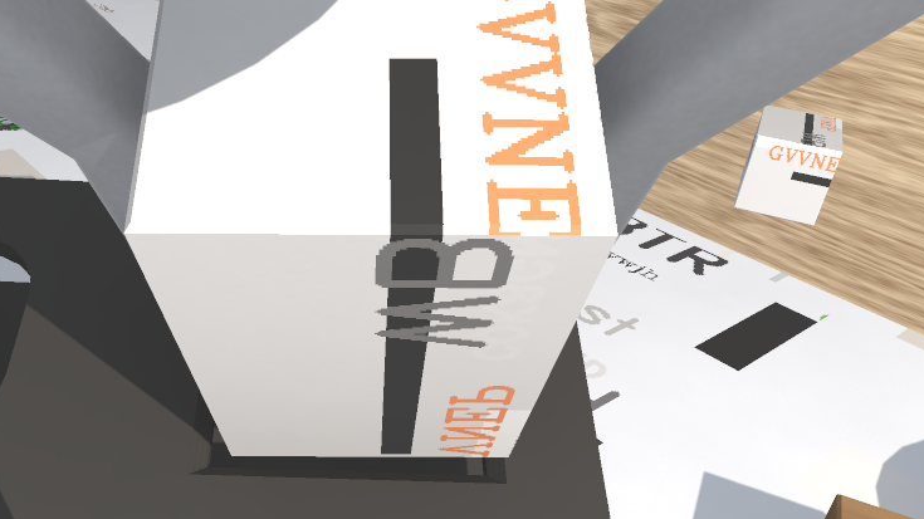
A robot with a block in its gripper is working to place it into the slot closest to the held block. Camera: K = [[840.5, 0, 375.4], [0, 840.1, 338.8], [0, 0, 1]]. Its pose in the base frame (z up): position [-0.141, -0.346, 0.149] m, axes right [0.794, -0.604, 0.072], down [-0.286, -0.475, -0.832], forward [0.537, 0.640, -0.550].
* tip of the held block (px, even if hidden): (370, 334)
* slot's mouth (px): (351, 346)
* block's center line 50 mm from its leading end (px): (372, 59)
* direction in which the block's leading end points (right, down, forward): [-0.01, 0.43, 0.90]
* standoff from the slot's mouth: 3.9 mm
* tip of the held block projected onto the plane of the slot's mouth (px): (368, 350)
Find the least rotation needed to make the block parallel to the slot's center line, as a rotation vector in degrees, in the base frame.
[-5, 8, 2]
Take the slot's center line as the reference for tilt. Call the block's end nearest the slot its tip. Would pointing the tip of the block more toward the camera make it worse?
No
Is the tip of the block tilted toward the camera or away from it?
away
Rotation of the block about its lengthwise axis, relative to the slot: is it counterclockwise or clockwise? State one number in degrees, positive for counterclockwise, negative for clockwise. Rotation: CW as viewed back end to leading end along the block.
0
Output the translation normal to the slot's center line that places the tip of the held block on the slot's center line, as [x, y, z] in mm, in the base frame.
[-1.7, 1.8, 0.2]
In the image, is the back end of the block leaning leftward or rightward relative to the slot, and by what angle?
Leftward, 3°
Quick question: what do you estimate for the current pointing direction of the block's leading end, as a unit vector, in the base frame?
[0.36, 0.38, -0.86]
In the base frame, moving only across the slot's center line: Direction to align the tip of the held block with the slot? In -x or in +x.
-x
